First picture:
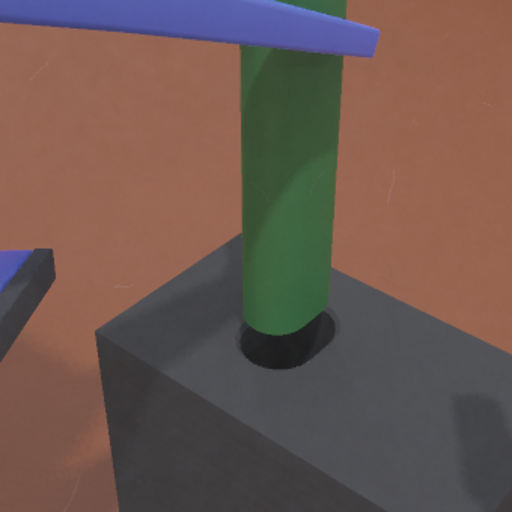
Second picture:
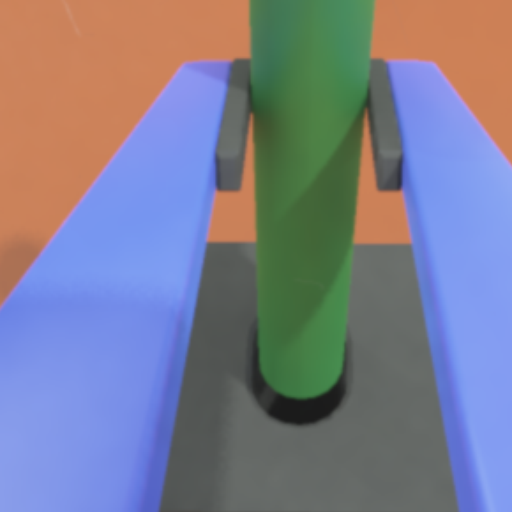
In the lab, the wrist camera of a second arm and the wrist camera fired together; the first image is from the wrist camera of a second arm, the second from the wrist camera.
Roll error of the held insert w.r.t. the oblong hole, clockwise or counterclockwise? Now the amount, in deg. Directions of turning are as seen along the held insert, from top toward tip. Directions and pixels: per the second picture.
0.0 deg
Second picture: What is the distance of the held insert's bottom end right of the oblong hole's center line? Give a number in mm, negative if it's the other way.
0
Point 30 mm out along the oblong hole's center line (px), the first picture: (292, 199)
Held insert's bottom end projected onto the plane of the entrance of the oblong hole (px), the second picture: (300, 365)
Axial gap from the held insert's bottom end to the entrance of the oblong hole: 7 mm
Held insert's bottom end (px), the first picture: (286, 304)
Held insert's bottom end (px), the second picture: (301, 341)
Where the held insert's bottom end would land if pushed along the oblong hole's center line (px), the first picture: (285, 335)
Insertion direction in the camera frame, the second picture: [-0.02, 0.70, 0.71]
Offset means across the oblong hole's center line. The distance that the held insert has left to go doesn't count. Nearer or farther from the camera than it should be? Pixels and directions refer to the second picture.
nearer
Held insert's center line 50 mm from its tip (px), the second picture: (308, 117)
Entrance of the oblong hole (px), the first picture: (288, 331)
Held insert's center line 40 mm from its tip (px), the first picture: (291, 111)
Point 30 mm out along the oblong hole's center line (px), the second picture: (302, 247)
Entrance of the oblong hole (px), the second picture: (299, 359)
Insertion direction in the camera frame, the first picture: [-0.04, 0.80, 0.60]
